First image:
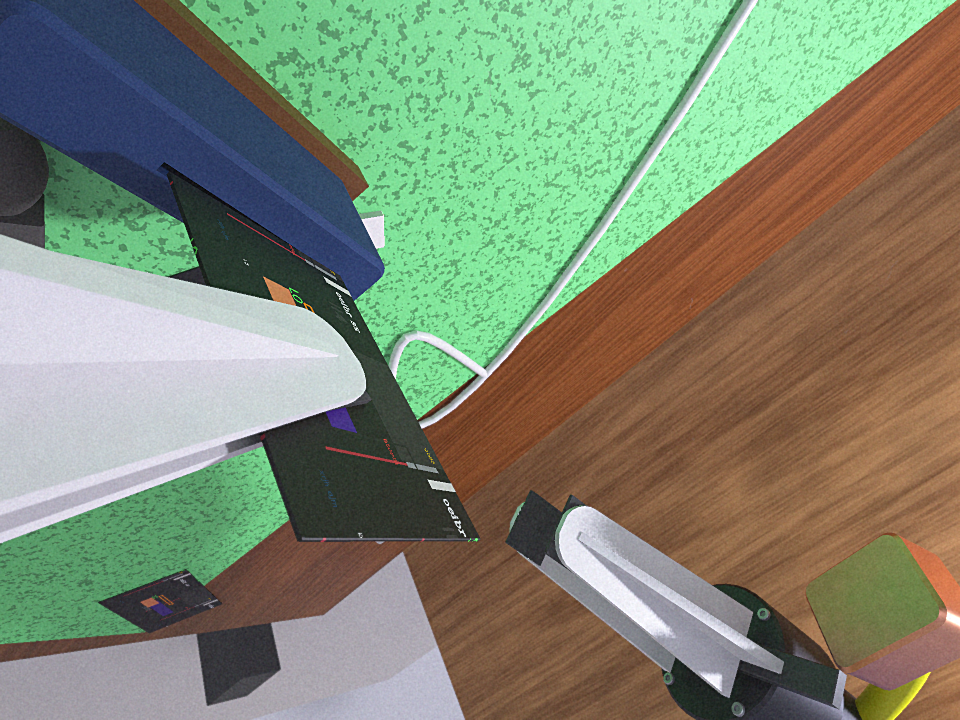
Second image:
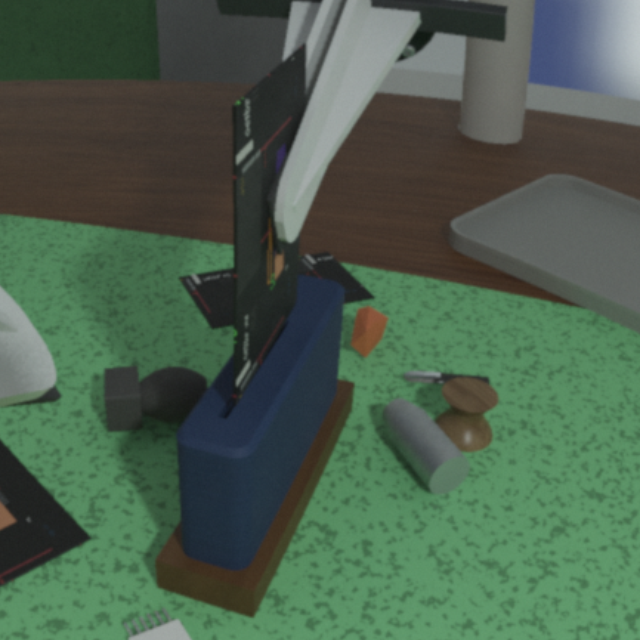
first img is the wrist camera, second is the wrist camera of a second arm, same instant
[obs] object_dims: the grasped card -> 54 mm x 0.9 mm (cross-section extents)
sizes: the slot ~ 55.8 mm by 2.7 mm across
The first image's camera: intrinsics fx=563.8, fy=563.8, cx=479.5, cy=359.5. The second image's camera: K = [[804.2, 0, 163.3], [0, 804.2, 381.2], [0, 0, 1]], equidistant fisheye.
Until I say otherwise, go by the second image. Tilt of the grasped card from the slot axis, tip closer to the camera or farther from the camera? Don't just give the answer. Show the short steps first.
If it were straight, the grasped card would be seen about 57° from end-on
It's seen about 52° from end-on
Its back end leans 57 - 52 = 5° closer to the camera, so its tip points farther from the camera
=> farther
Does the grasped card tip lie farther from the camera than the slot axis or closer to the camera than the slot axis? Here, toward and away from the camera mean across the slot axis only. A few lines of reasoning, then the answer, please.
The second image: tip at (267, 350), slot at (257, 364)
The first image: tip at (267, 232), slot at (262, 231)
Let g be the gap along the axis, d the offset away from the second image's camera, and s the offset to the right in the second image
s ≈ 3.1 mm
In the second image it looks 4.3 mm out along the axis: 0.83 g + 0.56 d = 4.3
In the first image it looks 0.4 mm out along the axis: 0.62 g - 0.47 d - 0.63 s = 0.4
Solving: g = 4.5 mm, d = 1.0 mm
=> farther
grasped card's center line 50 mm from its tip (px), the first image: (338, 384)
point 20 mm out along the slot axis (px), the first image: (279, 283)
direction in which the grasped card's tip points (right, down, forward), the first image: [-0.47, -0.74, 0.48]
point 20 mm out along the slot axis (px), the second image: (257, 307)
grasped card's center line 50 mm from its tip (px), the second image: (271, 200)
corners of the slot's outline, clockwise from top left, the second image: (282, 319), (289, 321), (226, 419), (217, 416)
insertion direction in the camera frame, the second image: [0.05, 0.82, 0.58]
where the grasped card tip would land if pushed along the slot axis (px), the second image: (267, 363)
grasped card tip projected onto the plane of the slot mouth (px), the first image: (263, 221)
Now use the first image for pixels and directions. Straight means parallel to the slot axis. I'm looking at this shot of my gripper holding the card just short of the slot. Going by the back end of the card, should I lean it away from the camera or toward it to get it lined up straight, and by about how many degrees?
Toward the camera, 2°
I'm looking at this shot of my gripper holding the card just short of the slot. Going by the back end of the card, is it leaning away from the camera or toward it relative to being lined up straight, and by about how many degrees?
Away from the camera, 2°
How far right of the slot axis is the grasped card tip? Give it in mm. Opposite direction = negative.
+1.1
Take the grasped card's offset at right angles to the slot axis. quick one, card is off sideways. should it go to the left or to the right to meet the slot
to the left
